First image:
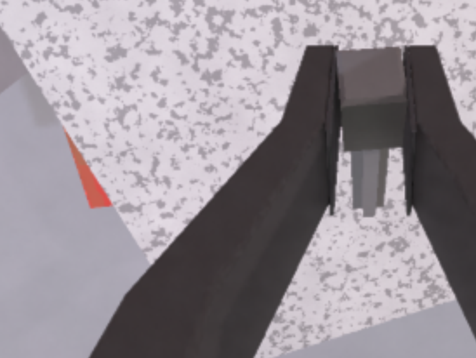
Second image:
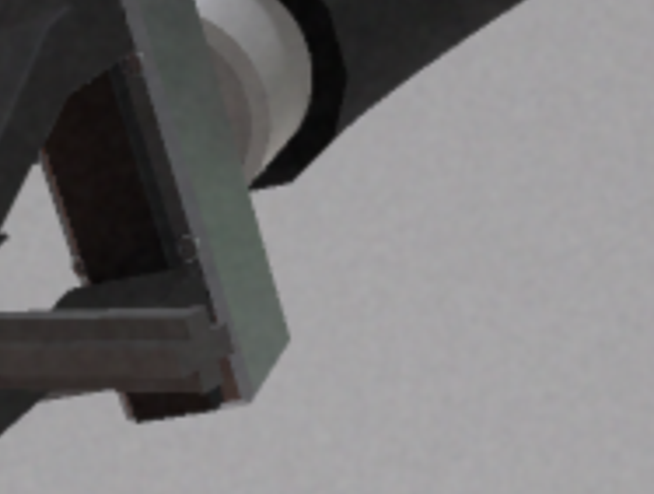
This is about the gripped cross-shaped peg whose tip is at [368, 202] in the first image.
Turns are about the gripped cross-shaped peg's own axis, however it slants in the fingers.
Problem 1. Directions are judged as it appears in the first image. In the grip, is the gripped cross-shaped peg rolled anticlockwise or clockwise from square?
Anticlockwise
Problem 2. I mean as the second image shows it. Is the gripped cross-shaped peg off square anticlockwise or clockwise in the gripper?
Clockwise
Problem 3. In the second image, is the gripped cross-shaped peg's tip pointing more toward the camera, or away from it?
Toward
